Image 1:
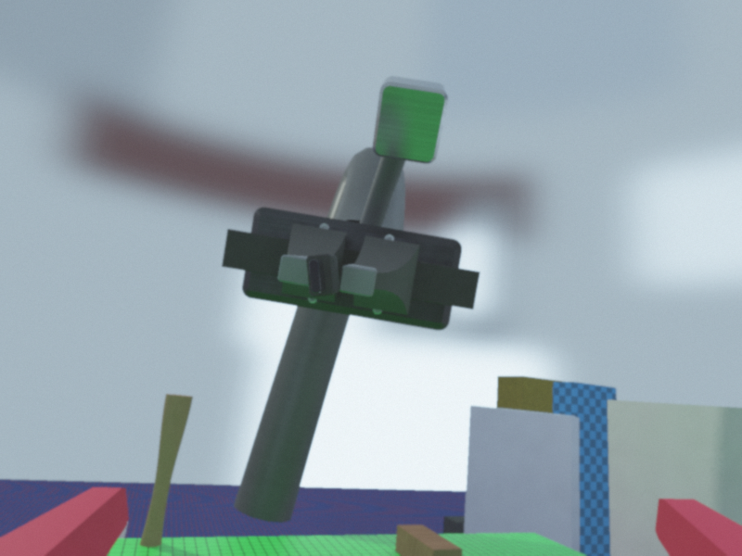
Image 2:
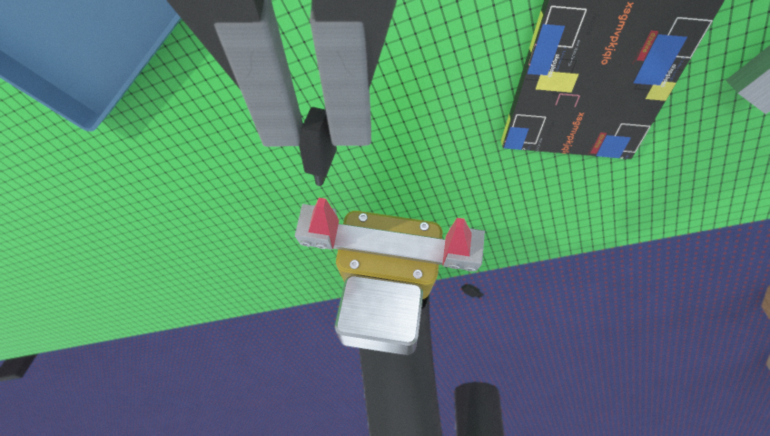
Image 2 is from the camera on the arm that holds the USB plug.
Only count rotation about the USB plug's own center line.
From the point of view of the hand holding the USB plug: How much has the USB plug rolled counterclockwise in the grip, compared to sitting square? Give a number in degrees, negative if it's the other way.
-15
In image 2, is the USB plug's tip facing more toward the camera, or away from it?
Away
